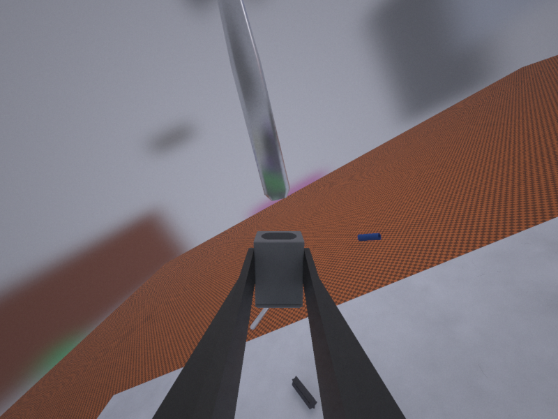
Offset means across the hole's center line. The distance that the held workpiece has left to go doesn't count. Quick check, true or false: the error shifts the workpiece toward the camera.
True
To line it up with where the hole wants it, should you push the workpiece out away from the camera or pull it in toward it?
Push out
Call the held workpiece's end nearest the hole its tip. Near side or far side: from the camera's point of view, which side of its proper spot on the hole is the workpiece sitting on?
Near side
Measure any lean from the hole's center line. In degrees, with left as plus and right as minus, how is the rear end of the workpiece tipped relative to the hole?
+14°
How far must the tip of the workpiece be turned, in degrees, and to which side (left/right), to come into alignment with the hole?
14 degrees, left
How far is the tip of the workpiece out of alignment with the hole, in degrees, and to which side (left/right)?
14 degrees, right
